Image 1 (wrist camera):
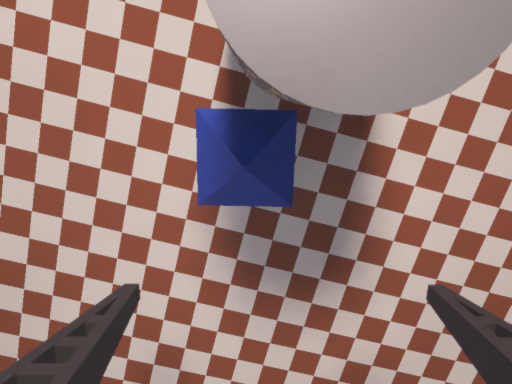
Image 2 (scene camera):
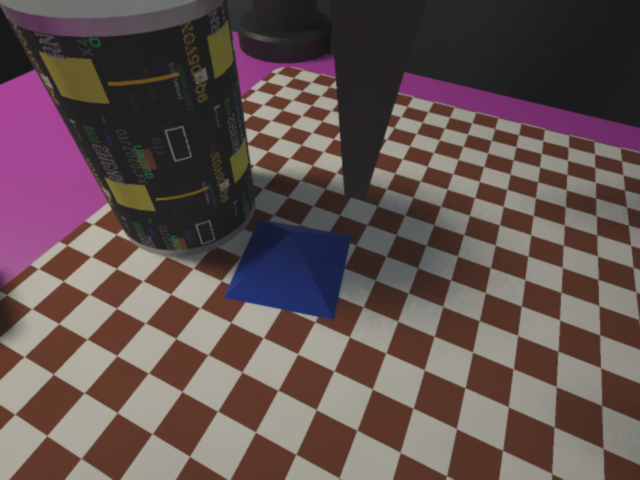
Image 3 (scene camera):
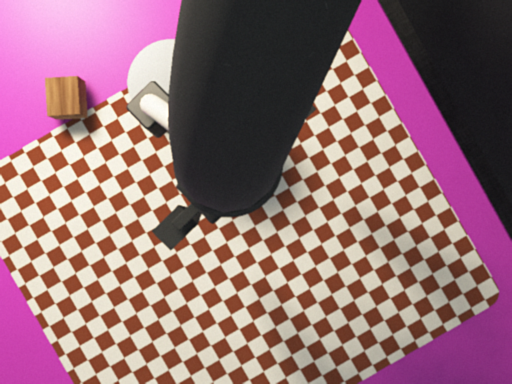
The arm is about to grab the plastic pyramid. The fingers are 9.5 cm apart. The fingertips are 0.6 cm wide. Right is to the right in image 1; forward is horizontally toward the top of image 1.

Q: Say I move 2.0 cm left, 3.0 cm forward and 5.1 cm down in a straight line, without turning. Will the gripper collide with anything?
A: No.
